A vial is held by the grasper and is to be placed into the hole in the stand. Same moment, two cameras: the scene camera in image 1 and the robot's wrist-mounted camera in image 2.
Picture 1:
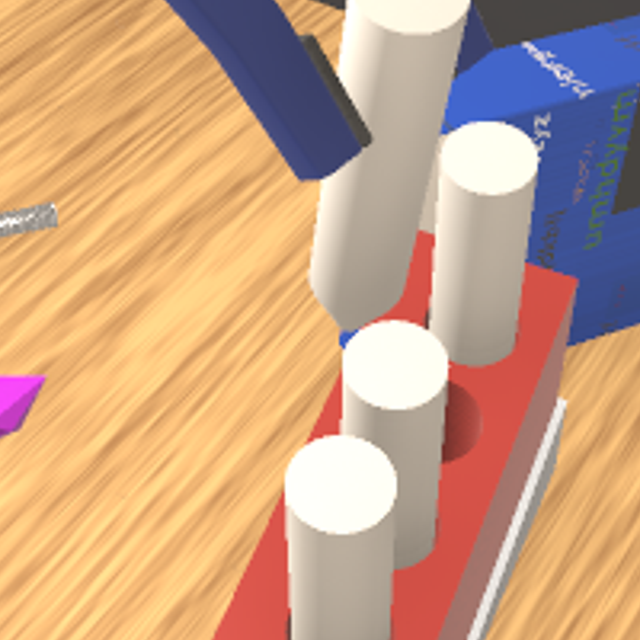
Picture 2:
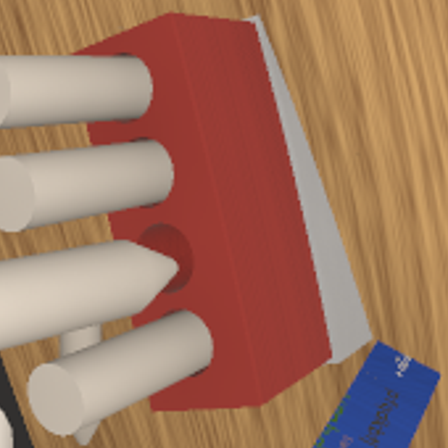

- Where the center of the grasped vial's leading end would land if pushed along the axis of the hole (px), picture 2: [218, 251]
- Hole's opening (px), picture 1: [432, 419]
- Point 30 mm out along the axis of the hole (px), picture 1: [438, 339]
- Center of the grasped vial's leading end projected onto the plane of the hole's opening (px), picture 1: [348, 386]
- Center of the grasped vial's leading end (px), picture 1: [348, 322]
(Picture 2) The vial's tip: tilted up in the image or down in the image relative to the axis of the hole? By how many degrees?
Down, 3 degrees
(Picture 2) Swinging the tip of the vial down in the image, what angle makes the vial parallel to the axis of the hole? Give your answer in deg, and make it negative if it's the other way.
-3
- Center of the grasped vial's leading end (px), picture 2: [170, 267]
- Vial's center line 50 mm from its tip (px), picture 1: [374, 185]
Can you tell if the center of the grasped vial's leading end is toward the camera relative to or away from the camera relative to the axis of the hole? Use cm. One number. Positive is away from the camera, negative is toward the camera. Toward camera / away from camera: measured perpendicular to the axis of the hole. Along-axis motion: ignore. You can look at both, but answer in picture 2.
-1.96
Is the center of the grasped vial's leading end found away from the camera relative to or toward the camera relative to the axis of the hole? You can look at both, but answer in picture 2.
Toward
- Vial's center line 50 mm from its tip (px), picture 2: [22, 300]
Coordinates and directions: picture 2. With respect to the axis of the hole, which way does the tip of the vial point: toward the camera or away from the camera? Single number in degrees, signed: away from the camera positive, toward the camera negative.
-6
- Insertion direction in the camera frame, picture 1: [0.05, 0.65, 0.75]
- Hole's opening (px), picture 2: [163, 258]
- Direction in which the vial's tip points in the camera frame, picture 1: [-0.04, 0.58, 0.81]
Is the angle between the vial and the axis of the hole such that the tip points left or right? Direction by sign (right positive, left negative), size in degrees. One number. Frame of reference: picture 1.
-5
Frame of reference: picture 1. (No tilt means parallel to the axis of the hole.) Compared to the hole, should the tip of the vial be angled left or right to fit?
Right.
